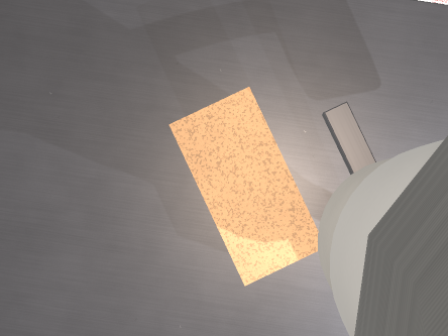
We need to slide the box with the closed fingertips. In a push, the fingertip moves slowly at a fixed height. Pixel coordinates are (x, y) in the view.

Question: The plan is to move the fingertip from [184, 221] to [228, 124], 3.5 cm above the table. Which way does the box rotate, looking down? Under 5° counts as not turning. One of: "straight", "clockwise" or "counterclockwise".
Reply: clockwise
